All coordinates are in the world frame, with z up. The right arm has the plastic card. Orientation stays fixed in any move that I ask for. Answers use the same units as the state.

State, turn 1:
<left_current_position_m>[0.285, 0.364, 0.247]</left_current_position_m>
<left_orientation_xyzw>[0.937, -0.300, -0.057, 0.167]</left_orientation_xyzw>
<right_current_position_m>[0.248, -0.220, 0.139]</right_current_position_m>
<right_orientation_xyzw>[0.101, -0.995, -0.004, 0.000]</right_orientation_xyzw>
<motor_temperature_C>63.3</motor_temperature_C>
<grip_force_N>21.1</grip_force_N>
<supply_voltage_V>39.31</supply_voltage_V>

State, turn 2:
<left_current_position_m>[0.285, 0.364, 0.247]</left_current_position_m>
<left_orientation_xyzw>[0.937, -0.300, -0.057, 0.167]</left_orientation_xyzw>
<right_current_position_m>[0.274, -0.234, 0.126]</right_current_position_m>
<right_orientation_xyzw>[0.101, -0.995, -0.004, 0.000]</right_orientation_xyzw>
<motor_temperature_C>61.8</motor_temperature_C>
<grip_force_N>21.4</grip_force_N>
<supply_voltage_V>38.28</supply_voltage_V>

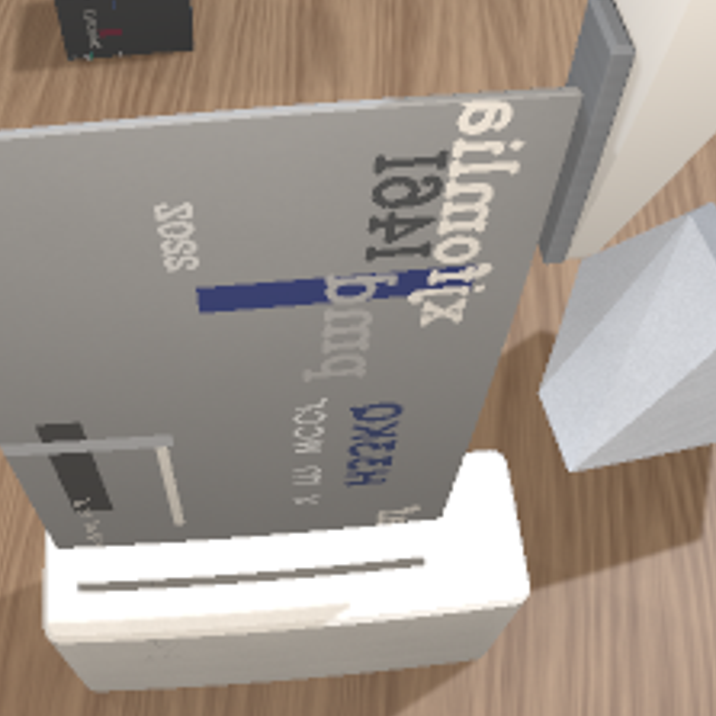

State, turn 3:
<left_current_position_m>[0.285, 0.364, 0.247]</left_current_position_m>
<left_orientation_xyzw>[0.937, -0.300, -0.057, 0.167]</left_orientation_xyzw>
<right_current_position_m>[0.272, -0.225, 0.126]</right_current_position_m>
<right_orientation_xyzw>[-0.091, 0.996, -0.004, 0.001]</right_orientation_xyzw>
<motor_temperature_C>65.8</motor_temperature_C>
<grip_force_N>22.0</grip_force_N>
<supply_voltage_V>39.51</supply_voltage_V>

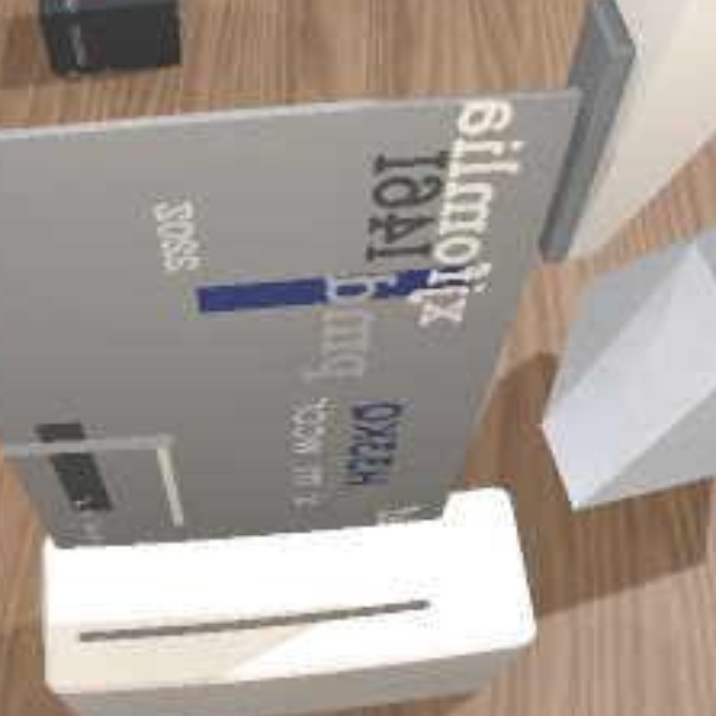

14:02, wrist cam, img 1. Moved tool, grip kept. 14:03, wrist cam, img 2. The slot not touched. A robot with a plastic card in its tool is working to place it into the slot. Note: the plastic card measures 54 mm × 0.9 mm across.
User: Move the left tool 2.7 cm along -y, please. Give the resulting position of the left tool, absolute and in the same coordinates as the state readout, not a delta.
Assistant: [0.285, 0.337, 0.247]

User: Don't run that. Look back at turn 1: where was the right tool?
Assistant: [0.248, -0.220, 0.139]
